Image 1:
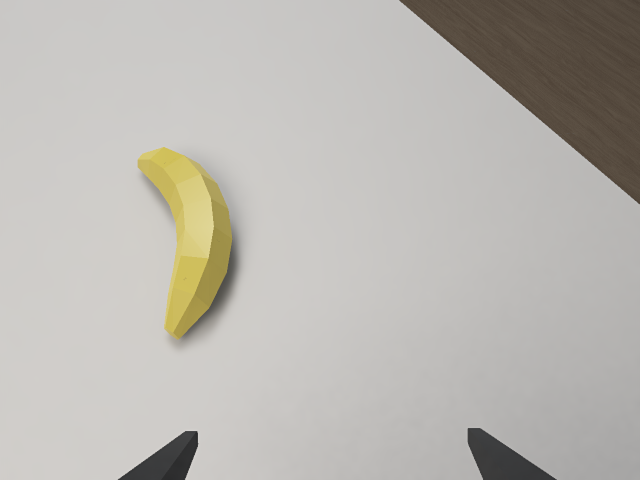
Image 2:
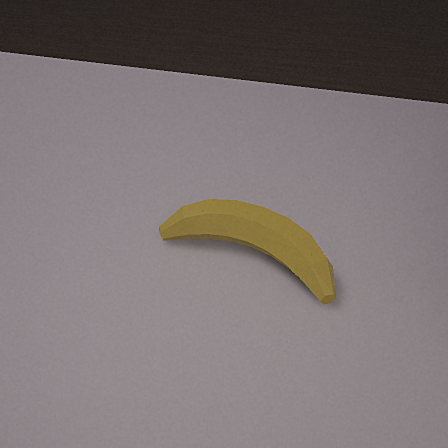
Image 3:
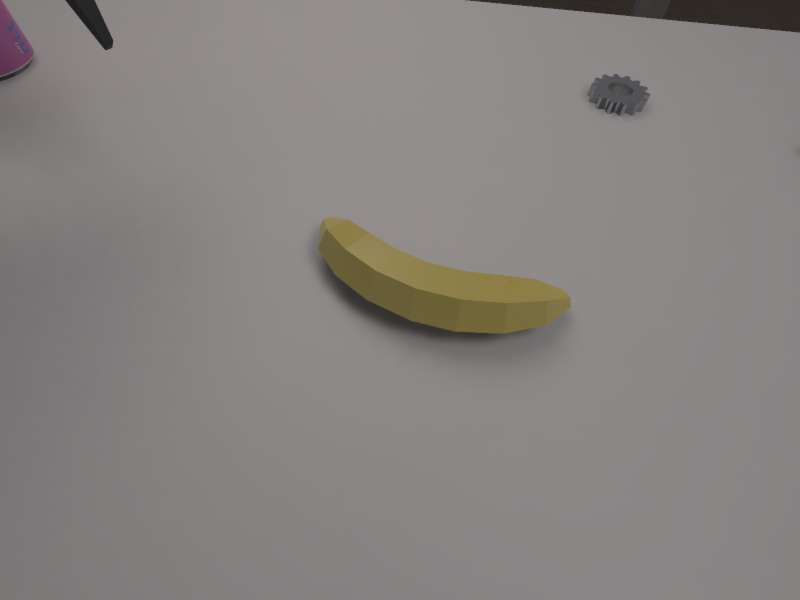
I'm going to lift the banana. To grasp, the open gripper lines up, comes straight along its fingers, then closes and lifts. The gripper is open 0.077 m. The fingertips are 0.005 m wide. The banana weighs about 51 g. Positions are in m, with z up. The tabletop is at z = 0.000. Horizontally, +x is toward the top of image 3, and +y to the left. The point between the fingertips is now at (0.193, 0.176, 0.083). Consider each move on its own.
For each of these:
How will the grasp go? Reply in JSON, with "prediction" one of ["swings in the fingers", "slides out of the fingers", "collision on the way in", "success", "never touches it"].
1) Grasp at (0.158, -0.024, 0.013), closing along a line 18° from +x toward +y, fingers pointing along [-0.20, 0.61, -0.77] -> {"prediction": "slides out of the fingers"}
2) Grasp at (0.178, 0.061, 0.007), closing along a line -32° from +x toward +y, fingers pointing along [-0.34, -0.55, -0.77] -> {"prediction": "success"}
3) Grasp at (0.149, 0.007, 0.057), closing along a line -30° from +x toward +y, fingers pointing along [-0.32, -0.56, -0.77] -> {"prediction": "never touches it"}
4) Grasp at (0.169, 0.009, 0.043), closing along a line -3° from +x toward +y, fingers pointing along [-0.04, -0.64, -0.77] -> {"prediction": "never touches it"}
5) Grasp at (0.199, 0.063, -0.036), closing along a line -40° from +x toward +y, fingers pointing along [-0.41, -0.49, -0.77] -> {"prediction": "collision on the way in"}
